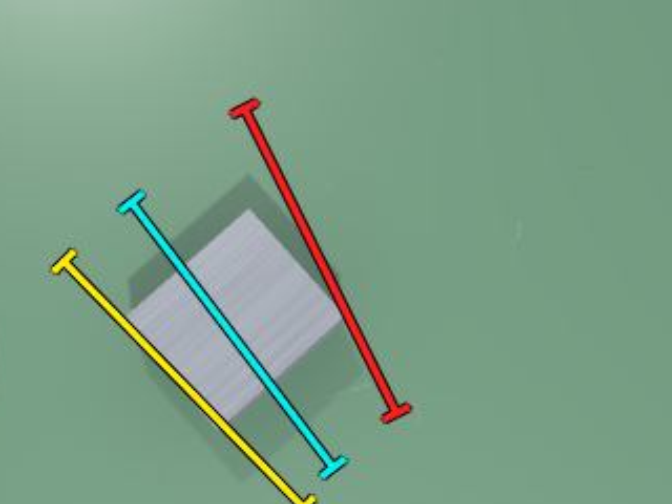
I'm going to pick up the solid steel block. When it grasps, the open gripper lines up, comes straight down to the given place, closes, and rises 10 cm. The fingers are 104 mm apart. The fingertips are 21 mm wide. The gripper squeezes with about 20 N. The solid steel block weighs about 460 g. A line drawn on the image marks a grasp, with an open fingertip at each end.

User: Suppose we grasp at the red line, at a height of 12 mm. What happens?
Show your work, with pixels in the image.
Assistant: Open fingertips: (244, 108) and (396, 413)
Way in: clear.
The fingers overlap it by 17 mm from their tips.
They meet a corner or a slope.
That's too steep for friction to hold.
Answer: It slips out as the fingers close.
